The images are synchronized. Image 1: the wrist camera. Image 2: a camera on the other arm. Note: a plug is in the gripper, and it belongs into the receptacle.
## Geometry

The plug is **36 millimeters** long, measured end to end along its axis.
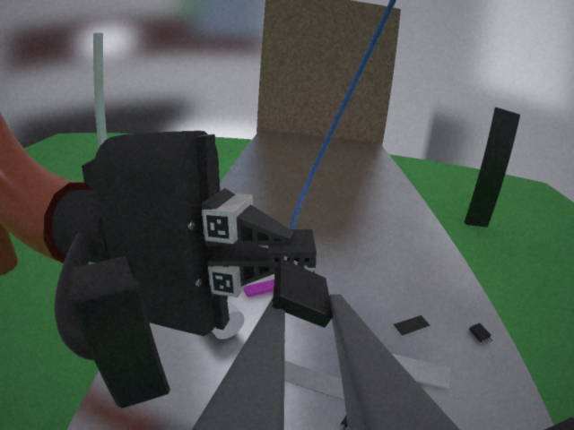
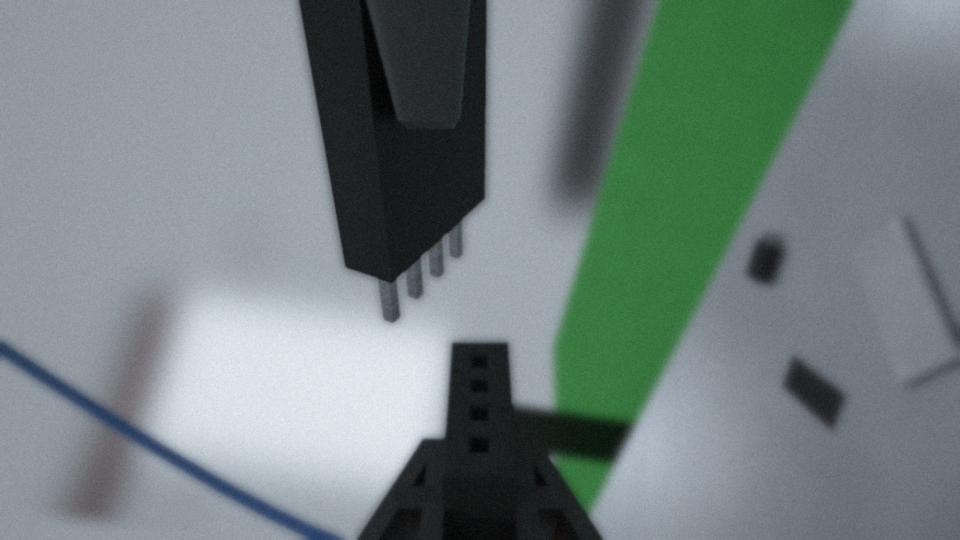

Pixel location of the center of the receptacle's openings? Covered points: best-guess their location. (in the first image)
(291, 260)

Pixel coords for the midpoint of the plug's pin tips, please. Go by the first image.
(300, 264)

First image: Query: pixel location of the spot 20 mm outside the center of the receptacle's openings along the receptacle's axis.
(292, 280)

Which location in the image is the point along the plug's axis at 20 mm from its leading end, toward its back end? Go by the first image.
(301, 288)

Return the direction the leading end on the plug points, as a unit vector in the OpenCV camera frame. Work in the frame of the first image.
[0.00, -0.34, 0.94]

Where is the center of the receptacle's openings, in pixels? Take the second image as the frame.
(480, 398)

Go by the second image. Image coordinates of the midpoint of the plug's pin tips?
(426, 284)

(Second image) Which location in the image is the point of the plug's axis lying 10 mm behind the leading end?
(421, 215)

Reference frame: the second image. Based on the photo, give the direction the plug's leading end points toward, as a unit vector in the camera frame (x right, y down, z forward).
[0.00, 0.83, 0.56]

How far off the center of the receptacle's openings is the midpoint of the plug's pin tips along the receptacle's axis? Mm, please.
17.3 mm

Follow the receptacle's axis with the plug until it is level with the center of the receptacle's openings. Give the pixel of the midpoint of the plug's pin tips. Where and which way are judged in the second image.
(433, 380)

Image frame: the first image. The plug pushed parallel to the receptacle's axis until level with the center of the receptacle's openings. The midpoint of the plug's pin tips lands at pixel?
(298, 248)

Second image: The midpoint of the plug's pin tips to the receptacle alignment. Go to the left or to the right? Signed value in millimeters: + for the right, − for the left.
+6.6

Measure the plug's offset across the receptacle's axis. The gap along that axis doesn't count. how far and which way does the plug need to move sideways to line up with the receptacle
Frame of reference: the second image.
6.6 mm right

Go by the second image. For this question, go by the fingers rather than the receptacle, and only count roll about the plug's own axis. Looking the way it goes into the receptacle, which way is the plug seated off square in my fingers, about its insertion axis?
Clockwise

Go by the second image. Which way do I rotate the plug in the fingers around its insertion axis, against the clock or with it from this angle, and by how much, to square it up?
Against the clock, 27.2°

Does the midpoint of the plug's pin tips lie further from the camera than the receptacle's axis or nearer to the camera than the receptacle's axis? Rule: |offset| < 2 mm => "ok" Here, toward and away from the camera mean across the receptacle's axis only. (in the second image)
Further

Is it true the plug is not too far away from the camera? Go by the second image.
No

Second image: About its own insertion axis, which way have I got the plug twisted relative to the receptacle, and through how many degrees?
Clockwise, through 27.2 degrees.

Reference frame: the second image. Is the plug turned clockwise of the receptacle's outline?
Yes.

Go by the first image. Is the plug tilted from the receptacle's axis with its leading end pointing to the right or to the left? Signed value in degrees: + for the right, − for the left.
+0.2
